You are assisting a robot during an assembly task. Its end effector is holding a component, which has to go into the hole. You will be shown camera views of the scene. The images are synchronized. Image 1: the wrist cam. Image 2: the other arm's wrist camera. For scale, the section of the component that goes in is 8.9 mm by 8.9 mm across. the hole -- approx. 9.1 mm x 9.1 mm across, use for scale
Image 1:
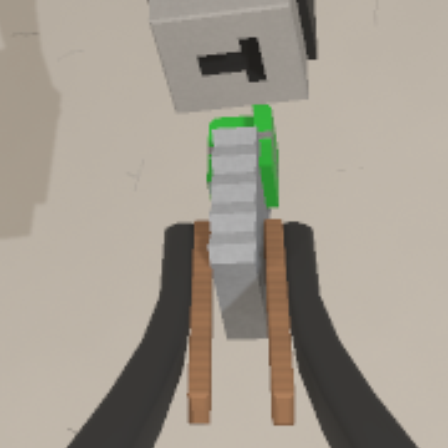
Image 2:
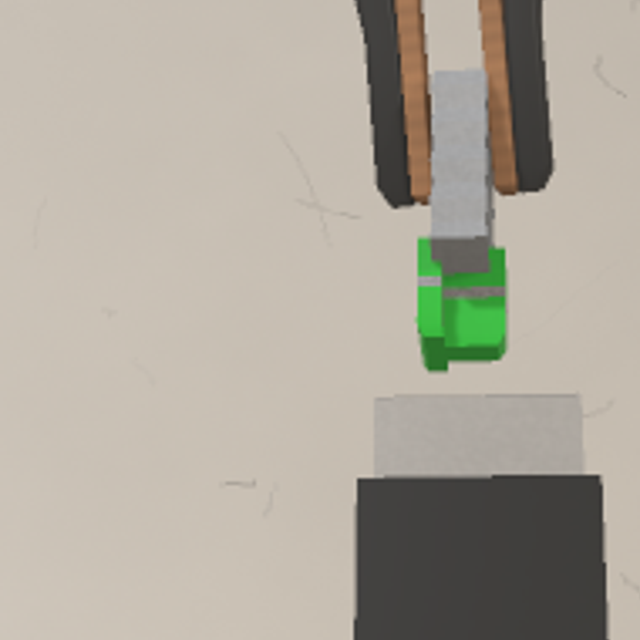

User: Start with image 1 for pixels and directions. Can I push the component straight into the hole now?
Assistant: No. Twist the component 3° counterclockwise, as seen from its tail end. Move the component 1.7 mm left and 1.1 mm toward the camera. Then push it straight in.
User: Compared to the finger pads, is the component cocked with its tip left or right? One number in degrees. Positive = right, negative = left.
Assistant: 1
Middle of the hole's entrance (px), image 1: (230, 62)
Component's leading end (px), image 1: (242, 124)
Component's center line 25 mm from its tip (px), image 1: (240, 271)
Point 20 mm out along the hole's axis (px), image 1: (230, 170)
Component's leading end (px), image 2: (462, 354)
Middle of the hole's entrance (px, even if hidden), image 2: (478, 440)
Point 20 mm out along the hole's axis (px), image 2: (475, 270)
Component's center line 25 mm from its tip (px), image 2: (464, 152)
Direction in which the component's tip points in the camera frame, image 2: [-0.03, 0.91, -0.41]
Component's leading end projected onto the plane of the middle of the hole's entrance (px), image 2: (463, 446)
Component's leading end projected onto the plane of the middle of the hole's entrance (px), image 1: (242, 67)
